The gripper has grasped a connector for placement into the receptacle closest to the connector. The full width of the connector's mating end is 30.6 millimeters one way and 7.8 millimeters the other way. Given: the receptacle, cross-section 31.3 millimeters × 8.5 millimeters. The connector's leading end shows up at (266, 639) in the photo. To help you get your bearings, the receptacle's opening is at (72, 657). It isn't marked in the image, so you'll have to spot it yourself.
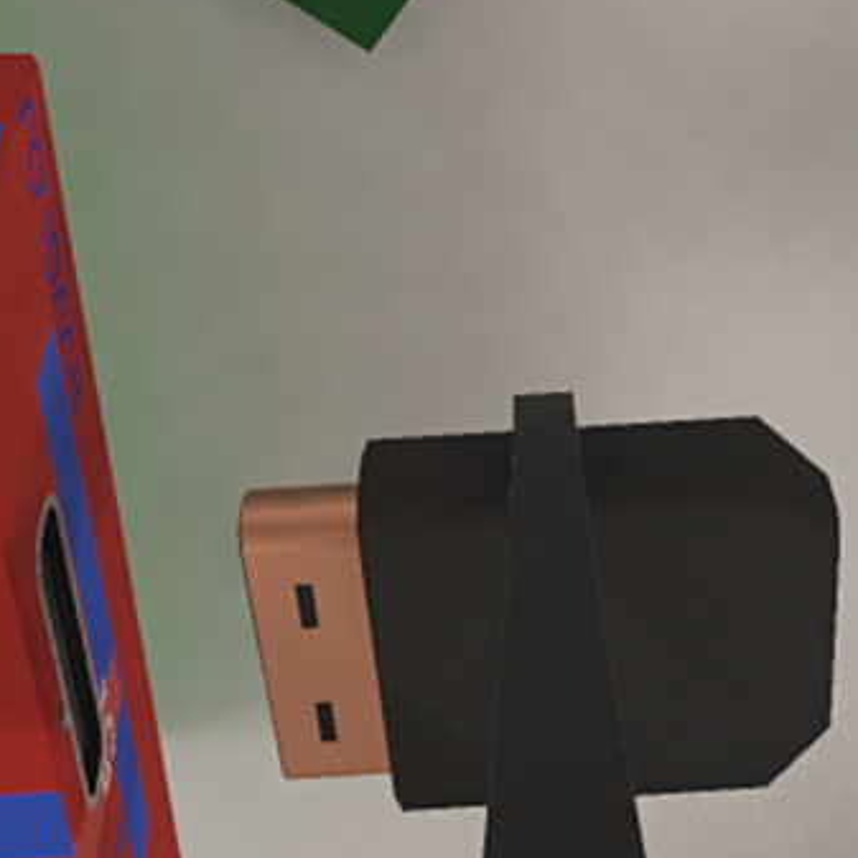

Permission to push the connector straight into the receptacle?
Not yet. Swing the connector's back end 5° away from the camera, pivoting on its tip. Twist it 4° counterclockwise, as seen from its back end. Shift the connector 1 mm down in the image and 1 mm toward the camera. Then slide it straight in.

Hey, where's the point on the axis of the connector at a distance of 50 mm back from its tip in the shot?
(820, 604)

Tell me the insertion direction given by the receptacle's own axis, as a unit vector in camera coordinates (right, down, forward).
[-0.99, 0.04, -0.11]

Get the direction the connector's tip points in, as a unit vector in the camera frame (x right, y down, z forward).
[-1.00, 0.06, -0.02]

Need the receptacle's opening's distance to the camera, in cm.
15.3 cm

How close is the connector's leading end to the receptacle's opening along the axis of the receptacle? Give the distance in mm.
17 mm

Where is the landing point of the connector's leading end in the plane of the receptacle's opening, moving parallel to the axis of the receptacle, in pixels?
(74, 651)

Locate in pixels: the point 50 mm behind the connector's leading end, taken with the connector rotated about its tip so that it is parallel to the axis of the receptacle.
(810, 608)

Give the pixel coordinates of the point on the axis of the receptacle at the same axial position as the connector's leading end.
(265, 646)
